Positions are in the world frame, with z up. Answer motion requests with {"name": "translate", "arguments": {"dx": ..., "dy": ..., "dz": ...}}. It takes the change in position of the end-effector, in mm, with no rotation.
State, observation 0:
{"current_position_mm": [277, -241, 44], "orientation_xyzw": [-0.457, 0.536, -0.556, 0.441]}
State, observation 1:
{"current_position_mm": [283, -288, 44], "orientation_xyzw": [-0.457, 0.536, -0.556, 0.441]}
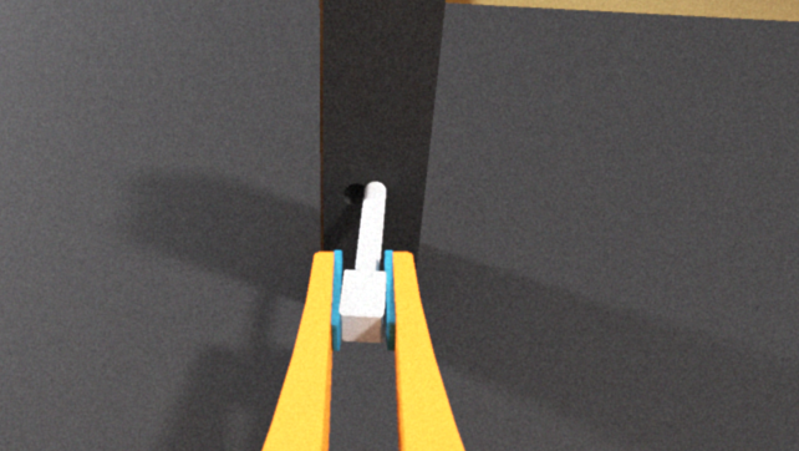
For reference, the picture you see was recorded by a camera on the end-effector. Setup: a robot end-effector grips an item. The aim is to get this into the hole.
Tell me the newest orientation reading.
[-0.457, 0.536, -0.556, 0.441]
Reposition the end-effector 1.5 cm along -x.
{"name": "translate", "arguments": {"dx": -15, "dy": 0, "dz": 0}}
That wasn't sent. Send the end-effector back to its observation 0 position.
{"name": "translate", "arguments": {"dx": -6, "dy": 47, "dz": 0}}
